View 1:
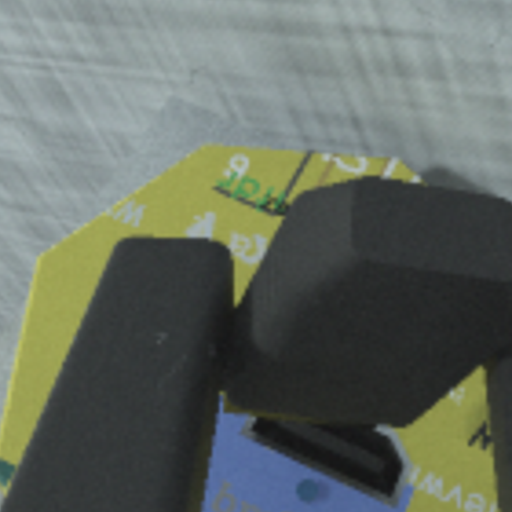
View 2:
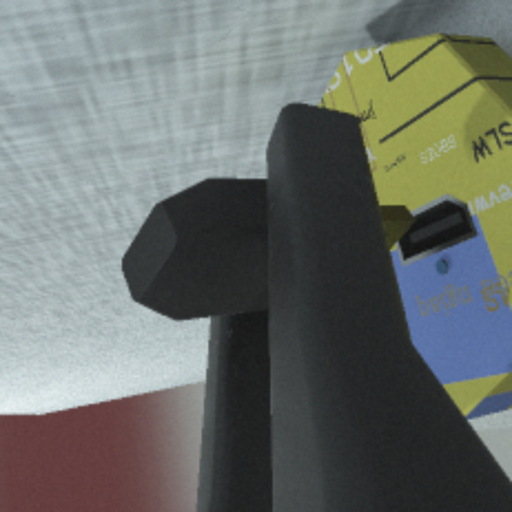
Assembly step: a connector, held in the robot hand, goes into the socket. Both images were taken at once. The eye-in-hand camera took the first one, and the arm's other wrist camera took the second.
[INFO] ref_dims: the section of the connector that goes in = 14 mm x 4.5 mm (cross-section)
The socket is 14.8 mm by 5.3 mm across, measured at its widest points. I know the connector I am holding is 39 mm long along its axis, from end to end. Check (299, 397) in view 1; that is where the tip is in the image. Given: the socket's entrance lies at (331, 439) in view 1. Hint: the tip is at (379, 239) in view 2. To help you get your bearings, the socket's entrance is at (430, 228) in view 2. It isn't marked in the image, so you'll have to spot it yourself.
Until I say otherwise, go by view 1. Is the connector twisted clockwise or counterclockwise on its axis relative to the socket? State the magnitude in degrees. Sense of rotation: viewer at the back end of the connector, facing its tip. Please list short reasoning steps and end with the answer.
Across its tip, its midline runs from (224, 388) to (373, 406)
Matched to the socket, that would run from (233, 360) to (366, 434)
So it's rolled about 22° counterclockwise
Final answer: counterclockwise, 22°
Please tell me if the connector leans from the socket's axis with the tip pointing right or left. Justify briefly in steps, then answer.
Tip at (299, 397)
30 mm back along its center line: (396, 278)
If it were straight, that would be at (327, 235)
The difference has a component of 76.5 px right
At about 14.18 px/mm, that's 76.5 / 14.18 = 5.4 mm
Its back end leans asin(5.4 / 30) = 10° that way, so its tip points left
Final answer: left
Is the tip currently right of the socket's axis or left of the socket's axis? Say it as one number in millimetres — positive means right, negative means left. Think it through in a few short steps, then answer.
Tip at (299, 397), socket at (331, 439)
Gap along the axis ≈ 6.4 mm
Pushed straight in, it lands at (295, 423)
Its miss has a component of 38.2 px left
Scale that way ≈ 10.4 px/mm
Offset = 38.2 / 10.4 = 3.7 mm
Final answer: -3.7
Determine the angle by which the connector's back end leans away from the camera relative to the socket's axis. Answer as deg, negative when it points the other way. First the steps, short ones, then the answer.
Tip at (299, 397)
30 mm back along its center line: (396, 278)
If it were straight, that would be at (327, 235)
The difference has a component of 23.8 px toward the camera
At about 12.53 px/mm, that's 23.8 / 12.53 = 1.9 mm
Its back end leans asin(1.9 / 30) = 4° that way, so its tip points away from the camera
Final answer: -4
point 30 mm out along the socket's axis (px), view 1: (365, 297)
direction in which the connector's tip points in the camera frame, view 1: [-0.29, 0.51, 0.81]
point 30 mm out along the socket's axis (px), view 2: (247, 244)
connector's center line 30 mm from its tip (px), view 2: (211, 249)
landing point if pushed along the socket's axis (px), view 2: (414, 236)
